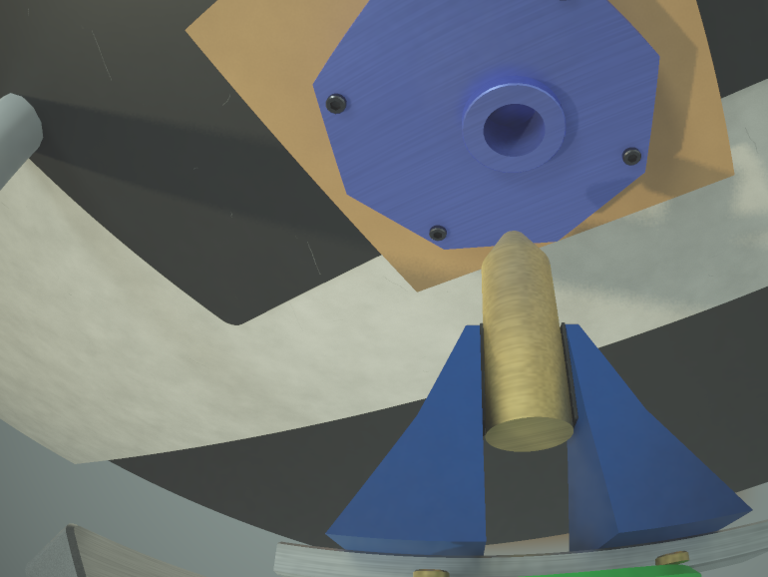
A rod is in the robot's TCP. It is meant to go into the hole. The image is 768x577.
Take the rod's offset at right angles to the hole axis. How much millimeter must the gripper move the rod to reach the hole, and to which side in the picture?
3.9 mm to the right

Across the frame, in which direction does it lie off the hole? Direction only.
left

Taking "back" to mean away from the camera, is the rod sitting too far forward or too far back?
too far back
